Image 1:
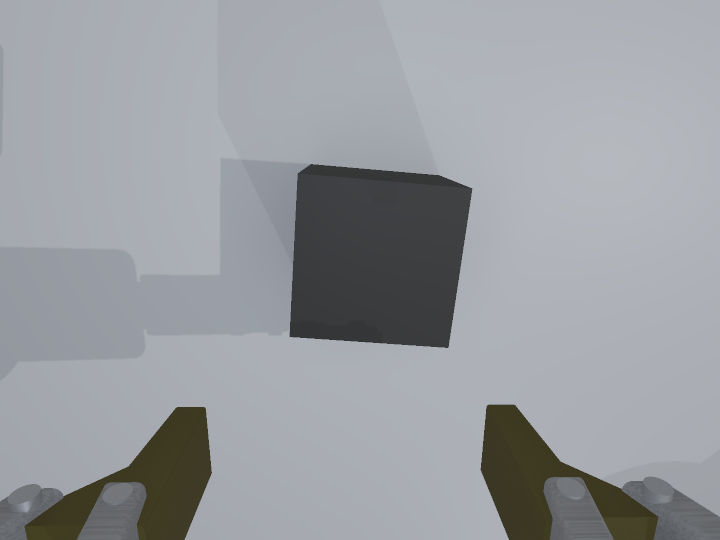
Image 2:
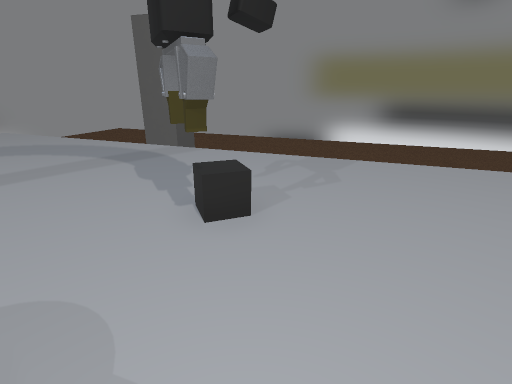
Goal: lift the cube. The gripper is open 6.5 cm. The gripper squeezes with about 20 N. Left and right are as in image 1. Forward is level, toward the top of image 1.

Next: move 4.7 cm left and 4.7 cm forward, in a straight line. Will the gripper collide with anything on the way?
No

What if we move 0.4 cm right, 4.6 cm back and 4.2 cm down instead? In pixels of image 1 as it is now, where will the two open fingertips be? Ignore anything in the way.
(265, 478) and (451, 476)

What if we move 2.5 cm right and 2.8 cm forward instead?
(312, 330) and (603, 329)
